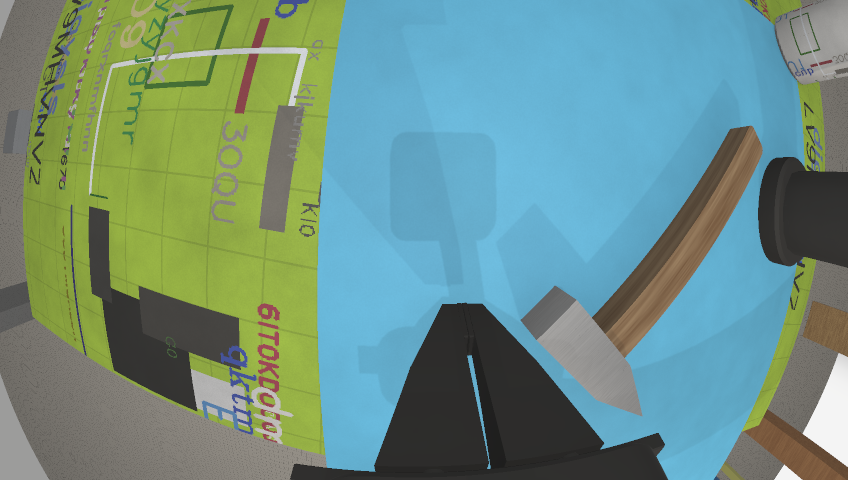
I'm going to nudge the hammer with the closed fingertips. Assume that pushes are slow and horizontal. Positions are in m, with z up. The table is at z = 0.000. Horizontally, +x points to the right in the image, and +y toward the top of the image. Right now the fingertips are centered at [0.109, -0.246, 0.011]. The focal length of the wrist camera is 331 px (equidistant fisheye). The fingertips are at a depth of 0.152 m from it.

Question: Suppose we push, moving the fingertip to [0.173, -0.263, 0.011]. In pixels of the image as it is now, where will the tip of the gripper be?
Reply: [579, 336]

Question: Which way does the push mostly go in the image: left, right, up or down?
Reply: right

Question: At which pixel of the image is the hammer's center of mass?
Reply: [602, 342]

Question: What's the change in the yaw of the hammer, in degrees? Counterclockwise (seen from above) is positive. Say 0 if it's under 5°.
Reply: 0

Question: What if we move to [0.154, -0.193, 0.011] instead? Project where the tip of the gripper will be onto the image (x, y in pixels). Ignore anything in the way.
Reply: [556, 200]
